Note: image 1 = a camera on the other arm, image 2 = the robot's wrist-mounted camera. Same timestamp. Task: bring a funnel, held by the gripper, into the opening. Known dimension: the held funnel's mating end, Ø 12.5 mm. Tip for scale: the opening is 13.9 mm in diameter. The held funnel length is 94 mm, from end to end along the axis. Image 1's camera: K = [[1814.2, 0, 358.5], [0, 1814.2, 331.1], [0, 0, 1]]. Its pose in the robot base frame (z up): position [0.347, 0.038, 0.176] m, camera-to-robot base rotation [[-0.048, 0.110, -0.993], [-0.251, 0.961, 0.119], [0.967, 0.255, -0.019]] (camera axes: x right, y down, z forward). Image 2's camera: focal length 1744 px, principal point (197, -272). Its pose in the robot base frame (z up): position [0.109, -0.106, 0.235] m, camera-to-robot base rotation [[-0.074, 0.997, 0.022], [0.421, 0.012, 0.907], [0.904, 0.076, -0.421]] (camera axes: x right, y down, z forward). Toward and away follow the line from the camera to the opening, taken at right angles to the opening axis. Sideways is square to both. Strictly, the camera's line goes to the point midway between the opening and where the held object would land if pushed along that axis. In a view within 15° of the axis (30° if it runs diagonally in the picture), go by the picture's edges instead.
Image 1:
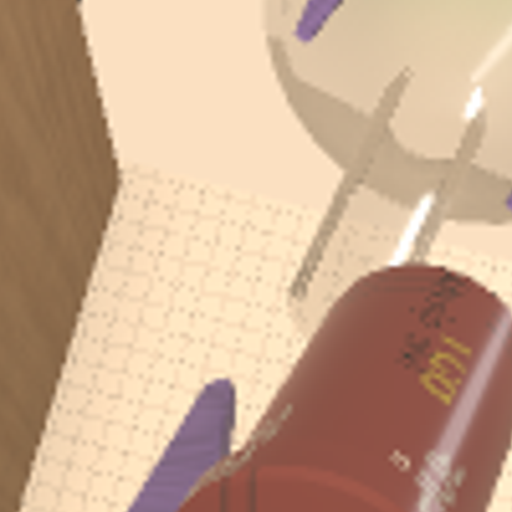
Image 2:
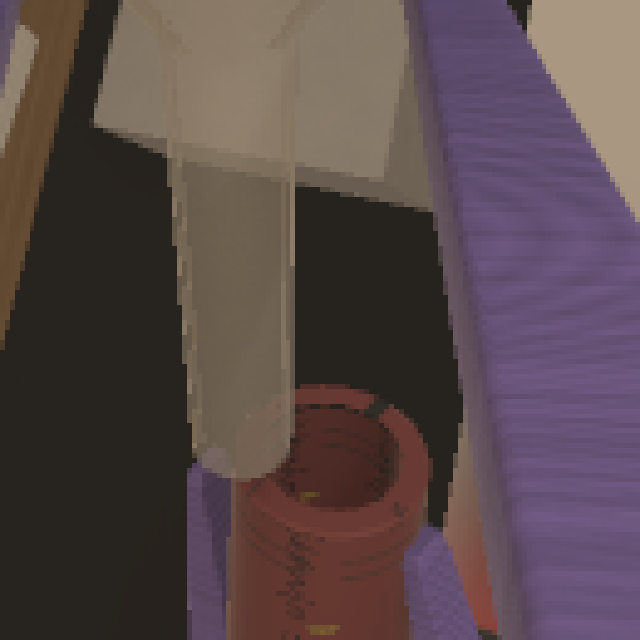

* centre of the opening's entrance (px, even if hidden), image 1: (425, 362)
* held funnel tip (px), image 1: (341, 307)
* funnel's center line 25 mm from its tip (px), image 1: (393, 198)
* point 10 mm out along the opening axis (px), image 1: (447, 317)
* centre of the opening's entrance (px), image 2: (331, 454)
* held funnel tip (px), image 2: (241, 439)
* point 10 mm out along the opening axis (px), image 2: (337, 377)
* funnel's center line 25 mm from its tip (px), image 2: (235, 240)
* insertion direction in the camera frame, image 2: [-0.02, 0.92, 0.39]
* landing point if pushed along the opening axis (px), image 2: (241, 443)
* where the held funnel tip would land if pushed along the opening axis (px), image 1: (340, 309)

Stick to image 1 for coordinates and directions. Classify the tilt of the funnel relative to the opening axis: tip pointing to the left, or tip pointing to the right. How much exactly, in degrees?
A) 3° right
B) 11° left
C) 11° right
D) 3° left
A

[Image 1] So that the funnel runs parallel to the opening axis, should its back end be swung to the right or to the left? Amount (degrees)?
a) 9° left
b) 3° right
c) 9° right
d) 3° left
b

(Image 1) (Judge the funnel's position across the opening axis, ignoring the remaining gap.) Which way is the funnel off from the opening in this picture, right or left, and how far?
Left, 9.0 mm

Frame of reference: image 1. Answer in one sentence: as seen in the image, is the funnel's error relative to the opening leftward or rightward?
Its error is leftward.

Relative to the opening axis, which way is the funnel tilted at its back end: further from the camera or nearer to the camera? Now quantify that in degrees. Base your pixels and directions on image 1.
1° nearer

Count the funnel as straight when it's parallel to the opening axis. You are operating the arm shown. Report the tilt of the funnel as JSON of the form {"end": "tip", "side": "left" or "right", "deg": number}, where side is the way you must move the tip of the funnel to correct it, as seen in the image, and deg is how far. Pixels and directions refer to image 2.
{"end": "tip", "side": "left", "deg": 3}

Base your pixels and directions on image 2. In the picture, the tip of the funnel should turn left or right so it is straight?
left
